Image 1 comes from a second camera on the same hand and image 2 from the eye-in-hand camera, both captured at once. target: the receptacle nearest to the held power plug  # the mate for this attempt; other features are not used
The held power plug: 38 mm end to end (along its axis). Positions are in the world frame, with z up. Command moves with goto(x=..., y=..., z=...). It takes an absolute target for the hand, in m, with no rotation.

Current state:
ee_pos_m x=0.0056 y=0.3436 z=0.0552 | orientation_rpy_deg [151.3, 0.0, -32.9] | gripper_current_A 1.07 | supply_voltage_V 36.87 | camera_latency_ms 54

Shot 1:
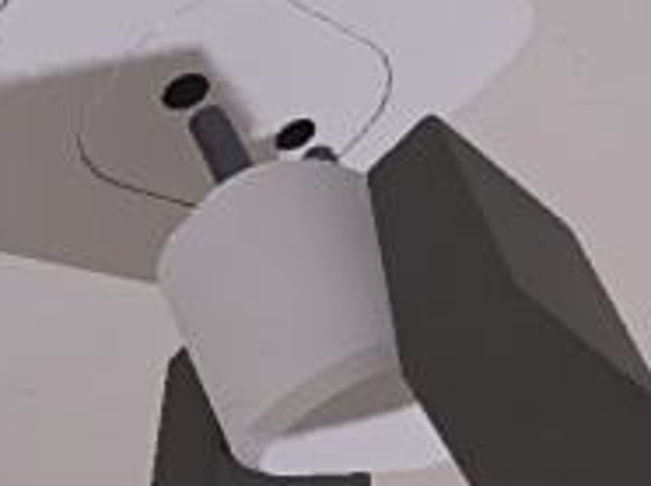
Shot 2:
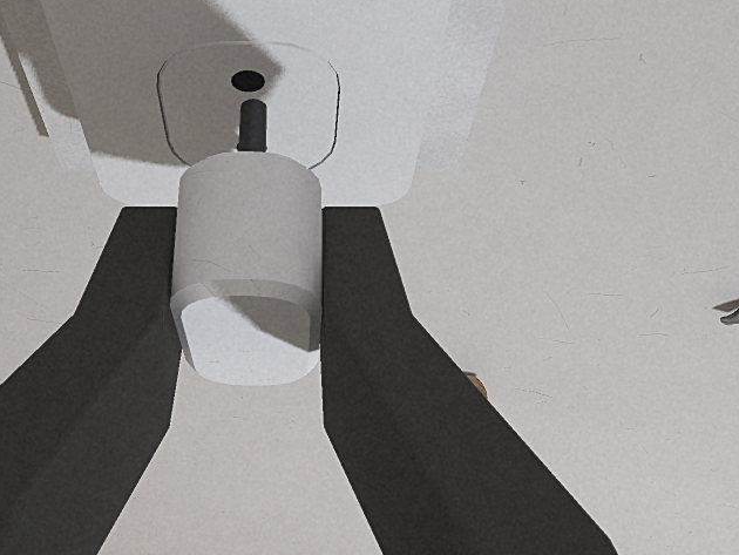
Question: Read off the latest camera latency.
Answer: 54 ms
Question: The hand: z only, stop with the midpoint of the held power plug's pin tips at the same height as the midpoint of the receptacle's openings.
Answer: goto(x=0.0056, y=0.3436, z=0.0503)
